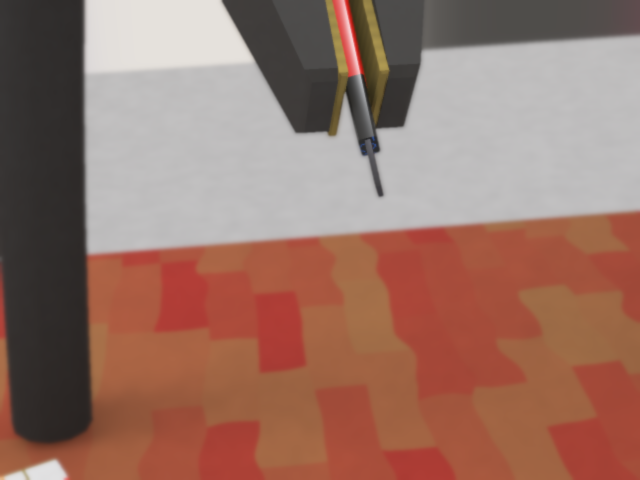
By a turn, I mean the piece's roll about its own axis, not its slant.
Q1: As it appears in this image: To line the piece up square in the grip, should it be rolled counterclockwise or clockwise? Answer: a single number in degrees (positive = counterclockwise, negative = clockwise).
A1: -17.9
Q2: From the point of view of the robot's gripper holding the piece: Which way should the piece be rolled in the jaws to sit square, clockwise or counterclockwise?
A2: Counterclockwise
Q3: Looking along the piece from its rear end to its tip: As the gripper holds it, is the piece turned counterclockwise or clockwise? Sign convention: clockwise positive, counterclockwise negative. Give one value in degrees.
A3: 17.9
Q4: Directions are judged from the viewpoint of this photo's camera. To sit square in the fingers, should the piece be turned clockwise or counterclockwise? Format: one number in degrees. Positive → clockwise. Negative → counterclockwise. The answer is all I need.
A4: 17.9
